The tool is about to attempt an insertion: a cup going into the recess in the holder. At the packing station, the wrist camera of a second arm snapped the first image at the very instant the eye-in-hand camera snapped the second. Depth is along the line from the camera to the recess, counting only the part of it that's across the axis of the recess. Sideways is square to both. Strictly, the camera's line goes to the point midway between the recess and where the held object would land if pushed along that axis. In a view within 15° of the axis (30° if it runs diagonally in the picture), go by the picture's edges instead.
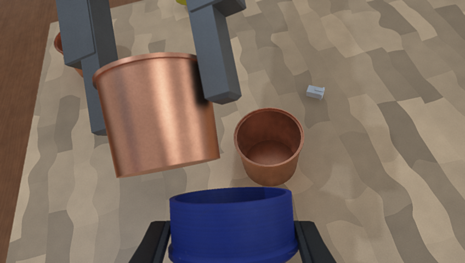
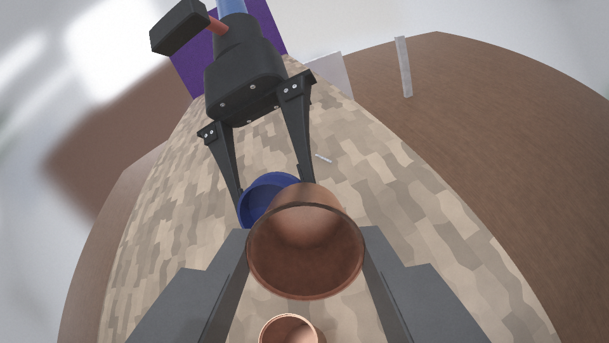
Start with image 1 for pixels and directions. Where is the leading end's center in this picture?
(170, 167)
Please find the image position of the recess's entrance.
(230, 194)
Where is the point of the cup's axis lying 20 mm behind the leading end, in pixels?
(163, 127)
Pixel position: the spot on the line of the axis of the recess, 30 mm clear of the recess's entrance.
(226, 130)
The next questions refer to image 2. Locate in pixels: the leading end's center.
(305, 218)
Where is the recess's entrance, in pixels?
(271, 217)
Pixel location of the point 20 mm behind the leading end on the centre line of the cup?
(305, 232)
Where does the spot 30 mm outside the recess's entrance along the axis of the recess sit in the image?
(257, 236)
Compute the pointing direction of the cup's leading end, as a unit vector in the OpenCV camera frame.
[0.00, -0.21, 0.98]
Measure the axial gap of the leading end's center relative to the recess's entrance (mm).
13.7
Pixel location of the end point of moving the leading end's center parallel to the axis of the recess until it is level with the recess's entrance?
(308, 210)
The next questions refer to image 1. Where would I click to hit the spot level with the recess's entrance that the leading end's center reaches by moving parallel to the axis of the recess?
(171, 196)
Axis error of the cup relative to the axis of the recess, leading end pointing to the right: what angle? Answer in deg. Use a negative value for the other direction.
+8
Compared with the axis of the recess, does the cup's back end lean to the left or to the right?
left
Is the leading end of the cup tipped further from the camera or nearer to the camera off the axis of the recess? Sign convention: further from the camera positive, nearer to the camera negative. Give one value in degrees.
-4
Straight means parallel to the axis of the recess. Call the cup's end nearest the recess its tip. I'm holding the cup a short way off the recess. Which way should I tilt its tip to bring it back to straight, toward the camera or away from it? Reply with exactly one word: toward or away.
away
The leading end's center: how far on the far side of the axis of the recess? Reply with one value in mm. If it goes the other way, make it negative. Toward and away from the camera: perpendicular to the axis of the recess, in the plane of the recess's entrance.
+7.5
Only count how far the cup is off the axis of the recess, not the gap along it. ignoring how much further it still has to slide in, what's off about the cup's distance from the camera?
it's too far
